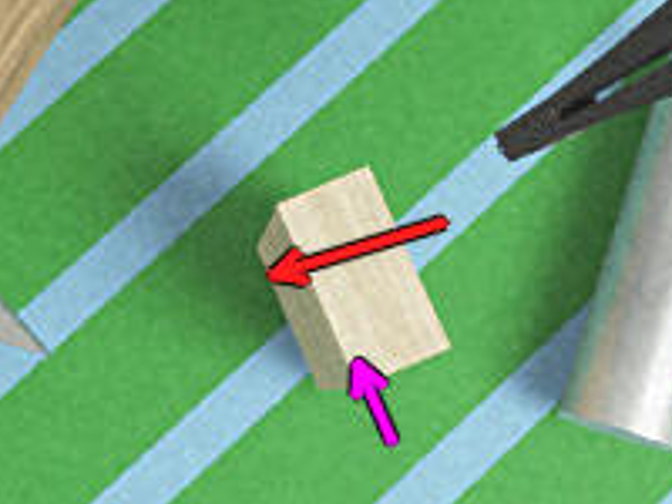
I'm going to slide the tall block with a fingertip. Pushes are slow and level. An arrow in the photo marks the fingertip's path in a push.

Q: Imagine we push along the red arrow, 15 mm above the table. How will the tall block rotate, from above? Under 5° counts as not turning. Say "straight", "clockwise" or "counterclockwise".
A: counterclockwise
